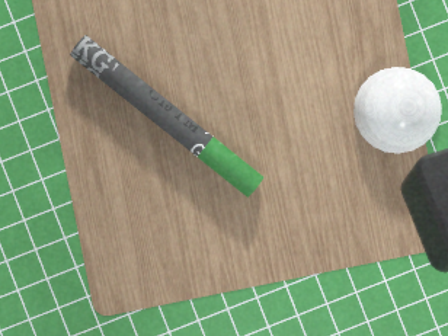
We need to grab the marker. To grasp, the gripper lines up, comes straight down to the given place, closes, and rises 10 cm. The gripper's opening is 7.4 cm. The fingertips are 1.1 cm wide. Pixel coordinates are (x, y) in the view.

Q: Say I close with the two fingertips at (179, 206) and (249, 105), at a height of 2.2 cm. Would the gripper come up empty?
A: Yes.
